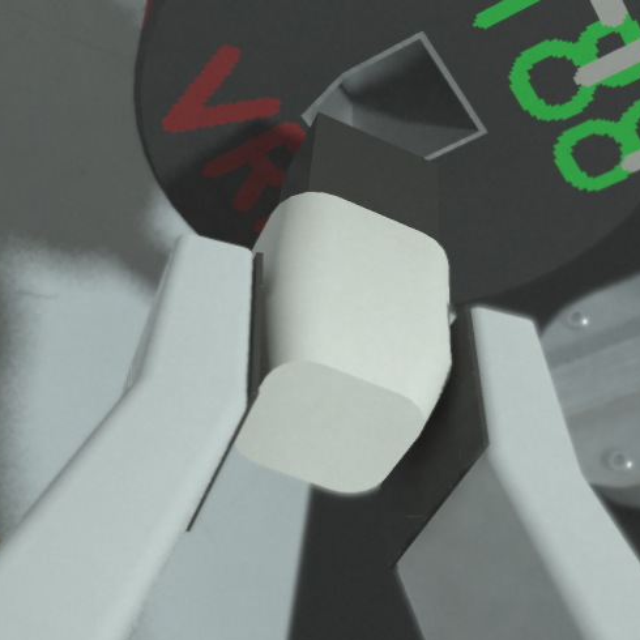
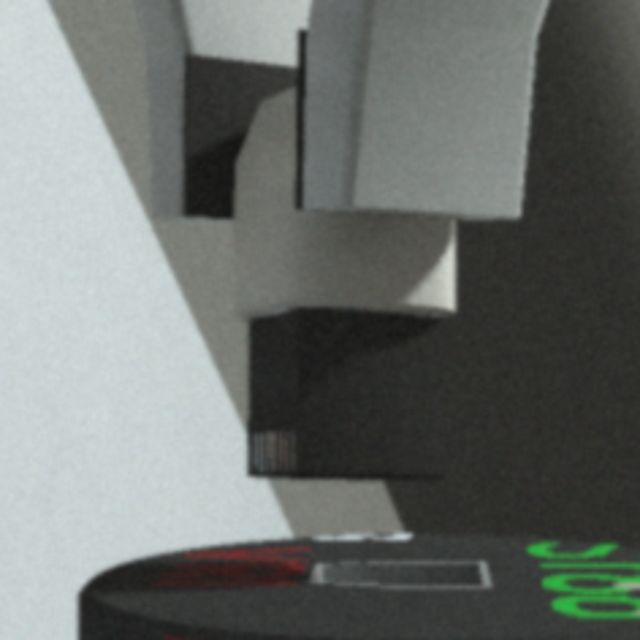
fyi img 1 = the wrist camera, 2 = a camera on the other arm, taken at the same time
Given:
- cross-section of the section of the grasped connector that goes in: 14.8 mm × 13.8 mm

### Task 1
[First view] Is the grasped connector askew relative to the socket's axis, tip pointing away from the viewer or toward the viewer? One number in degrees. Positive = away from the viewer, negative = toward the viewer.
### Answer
7
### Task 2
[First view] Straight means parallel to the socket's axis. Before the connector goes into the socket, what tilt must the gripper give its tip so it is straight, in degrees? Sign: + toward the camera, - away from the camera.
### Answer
+7°
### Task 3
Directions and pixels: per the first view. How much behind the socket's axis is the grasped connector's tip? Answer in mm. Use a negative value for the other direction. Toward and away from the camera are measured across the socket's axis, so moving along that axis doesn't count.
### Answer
3
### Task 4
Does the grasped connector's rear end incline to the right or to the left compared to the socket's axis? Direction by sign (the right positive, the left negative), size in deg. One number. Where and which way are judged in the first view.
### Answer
-3
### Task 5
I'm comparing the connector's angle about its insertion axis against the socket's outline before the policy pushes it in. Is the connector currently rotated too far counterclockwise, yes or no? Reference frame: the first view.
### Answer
Yes.
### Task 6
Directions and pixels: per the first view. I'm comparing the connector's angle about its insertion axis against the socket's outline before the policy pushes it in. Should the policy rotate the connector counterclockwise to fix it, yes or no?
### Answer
No.
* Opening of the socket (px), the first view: [389, 116]
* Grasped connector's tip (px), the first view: [347, 190]
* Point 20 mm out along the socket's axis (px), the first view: [398, 239]
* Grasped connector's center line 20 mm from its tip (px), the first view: [337, 309]
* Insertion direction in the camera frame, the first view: [0.01, -0.75, 0.66]
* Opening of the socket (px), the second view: [400, 573]
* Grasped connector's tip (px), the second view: [341, 478]
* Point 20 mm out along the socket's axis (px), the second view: [401, 360]
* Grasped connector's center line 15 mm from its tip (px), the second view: [342, 319]
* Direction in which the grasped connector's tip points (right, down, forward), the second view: [0.00, 1.00, -0.10]
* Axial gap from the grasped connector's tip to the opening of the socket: 9 mm
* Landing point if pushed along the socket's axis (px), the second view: [340, 573]
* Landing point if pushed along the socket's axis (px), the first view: [346, 138]
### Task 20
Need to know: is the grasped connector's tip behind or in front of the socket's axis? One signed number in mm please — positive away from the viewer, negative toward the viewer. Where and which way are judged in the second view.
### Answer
0
